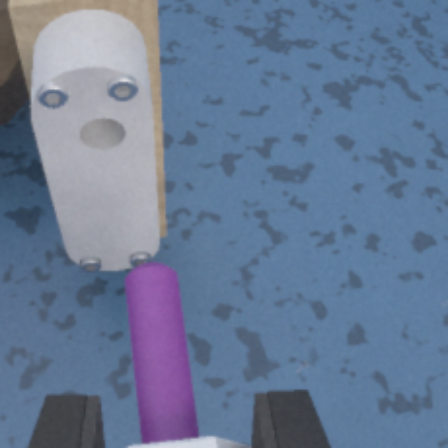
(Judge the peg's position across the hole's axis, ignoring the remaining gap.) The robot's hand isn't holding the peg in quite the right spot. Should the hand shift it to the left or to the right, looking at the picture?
It should shift it to the left.

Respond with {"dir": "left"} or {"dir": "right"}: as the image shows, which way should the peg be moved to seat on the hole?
{"dir": "left"}

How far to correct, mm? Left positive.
7 mm

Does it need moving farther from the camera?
Yes.

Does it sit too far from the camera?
No.

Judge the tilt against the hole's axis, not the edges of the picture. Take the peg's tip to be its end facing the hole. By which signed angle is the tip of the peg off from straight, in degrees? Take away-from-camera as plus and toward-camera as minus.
-5°

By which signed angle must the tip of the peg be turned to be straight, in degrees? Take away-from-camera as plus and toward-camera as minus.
+5°
